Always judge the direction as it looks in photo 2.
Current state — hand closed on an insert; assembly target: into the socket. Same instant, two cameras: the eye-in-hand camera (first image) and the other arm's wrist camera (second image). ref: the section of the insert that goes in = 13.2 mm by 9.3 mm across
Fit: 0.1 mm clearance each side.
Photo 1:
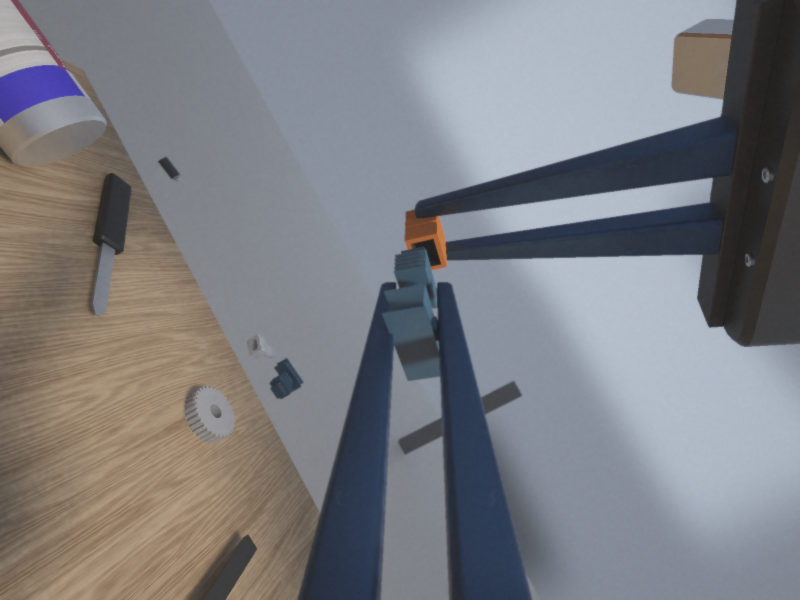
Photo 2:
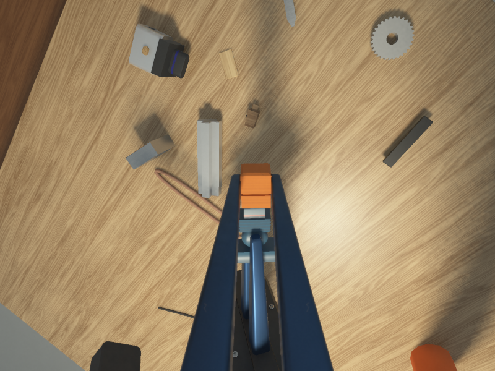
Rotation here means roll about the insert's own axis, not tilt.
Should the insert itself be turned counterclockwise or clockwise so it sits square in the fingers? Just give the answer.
Counterclockwise

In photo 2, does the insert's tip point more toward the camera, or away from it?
Toward
